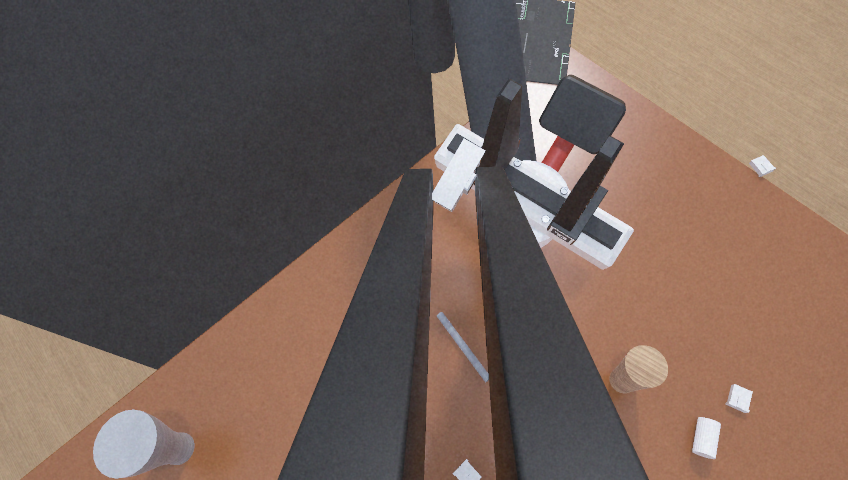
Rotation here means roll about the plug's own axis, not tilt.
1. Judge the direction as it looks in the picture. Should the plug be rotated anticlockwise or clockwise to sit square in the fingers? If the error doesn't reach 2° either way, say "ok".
anticlockwise
